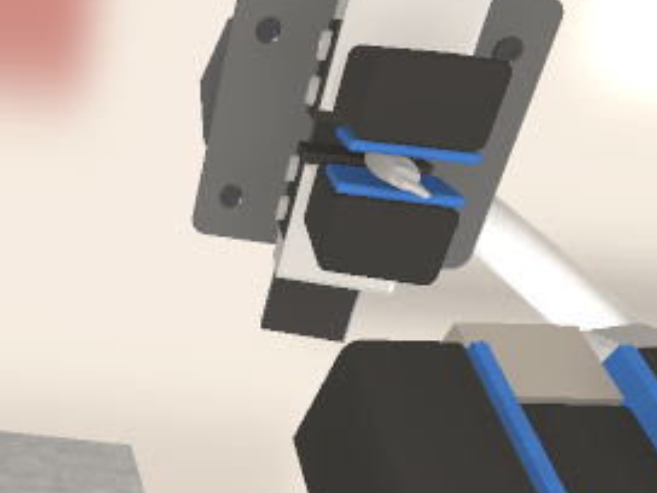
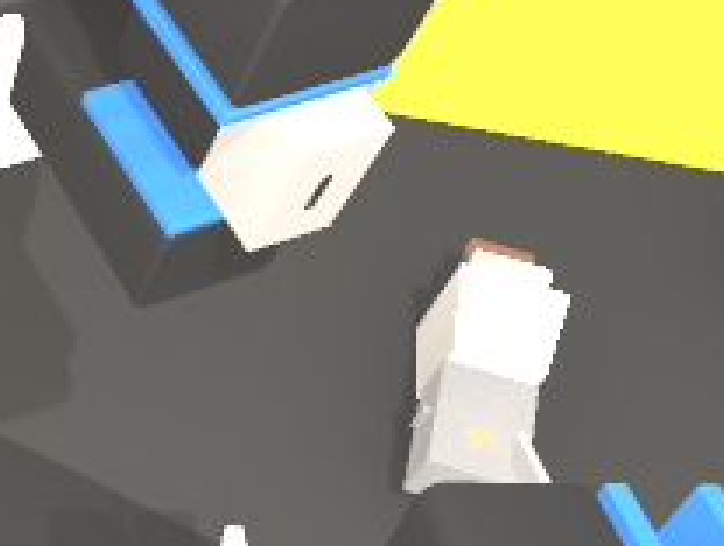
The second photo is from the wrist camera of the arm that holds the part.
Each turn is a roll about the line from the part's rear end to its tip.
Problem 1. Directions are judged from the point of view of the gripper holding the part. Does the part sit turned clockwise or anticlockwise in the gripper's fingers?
Anticlockwise

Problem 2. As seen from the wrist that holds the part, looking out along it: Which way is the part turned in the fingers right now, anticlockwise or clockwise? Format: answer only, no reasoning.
Anticlockwise
